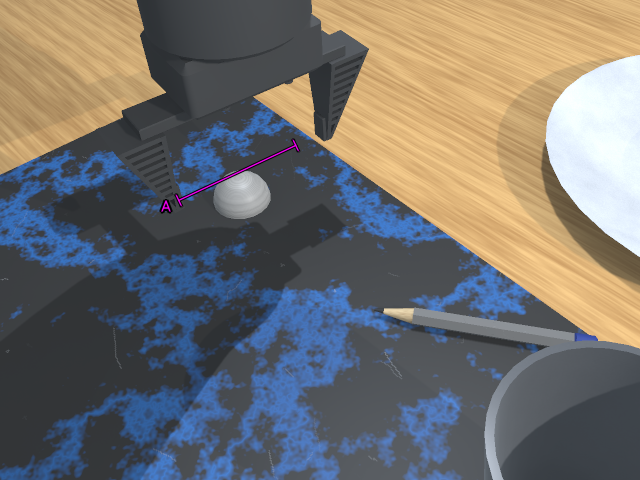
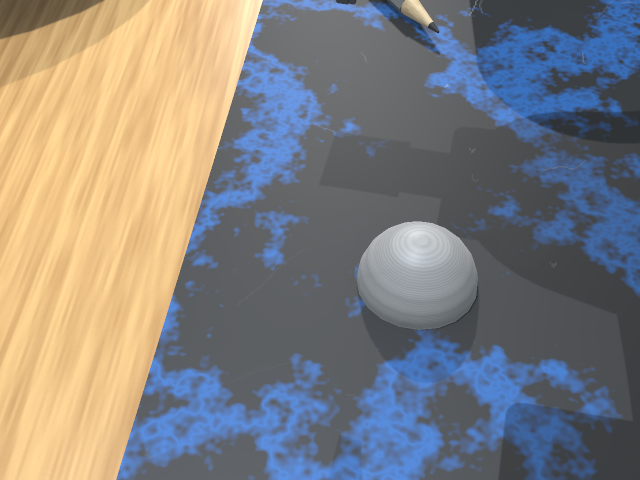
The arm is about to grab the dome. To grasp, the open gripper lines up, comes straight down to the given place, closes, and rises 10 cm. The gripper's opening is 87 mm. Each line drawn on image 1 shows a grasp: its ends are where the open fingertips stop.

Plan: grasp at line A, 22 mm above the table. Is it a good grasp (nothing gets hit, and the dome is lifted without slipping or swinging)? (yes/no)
no
